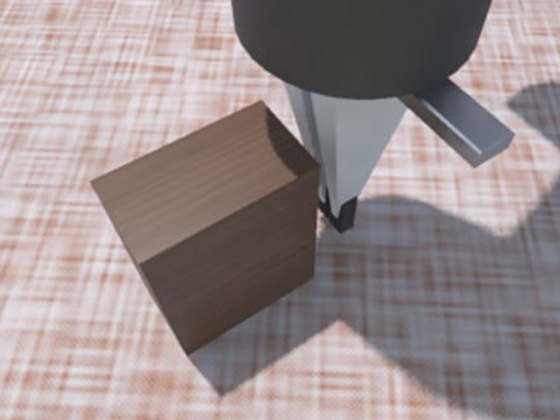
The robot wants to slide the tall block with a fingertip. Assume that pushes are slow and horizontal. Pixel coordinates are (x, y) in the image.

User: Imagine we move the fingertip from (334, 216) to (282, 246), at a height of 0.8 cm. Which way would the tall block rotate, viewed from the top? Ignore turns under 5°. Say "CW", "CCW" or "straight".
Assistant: straight
